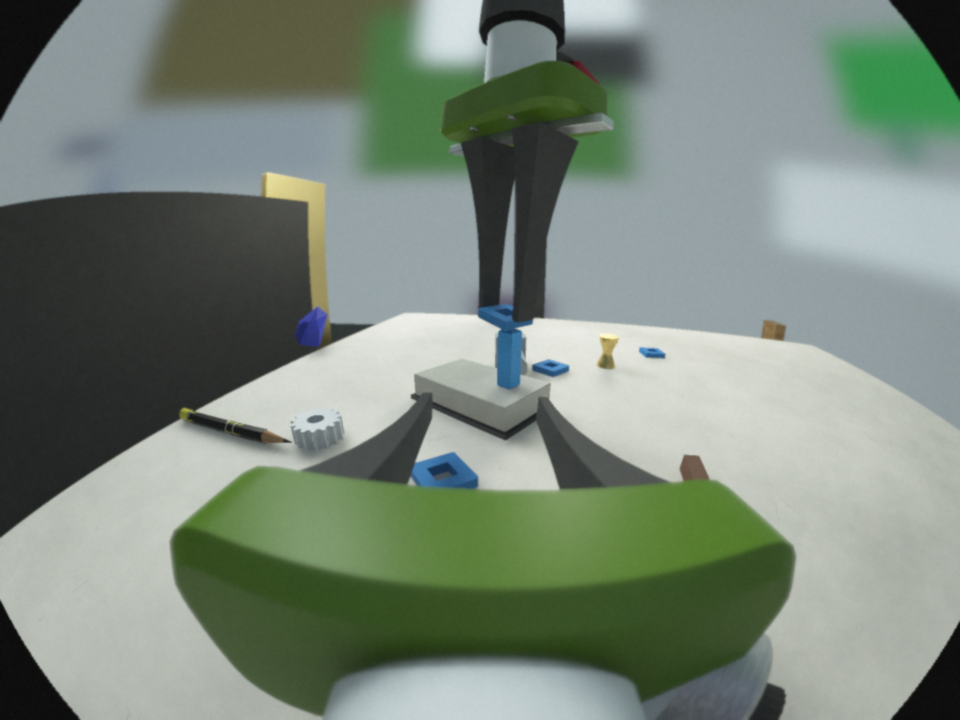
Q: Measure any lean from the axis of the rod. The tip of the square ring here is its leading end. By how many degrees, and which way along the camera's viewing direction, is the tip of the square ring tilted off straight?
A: 8.4° away from the camera

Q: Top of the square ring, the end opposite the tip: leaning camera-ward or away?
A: Camera-ward

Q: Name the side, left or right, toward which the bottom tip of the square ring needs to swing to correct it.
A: right

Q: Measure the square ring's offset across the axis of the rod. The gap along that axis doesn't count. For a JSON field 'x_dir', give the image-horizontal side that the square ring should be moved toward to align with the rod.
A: right

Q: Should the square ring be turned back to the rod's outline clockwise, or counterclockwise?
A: counterclockwise
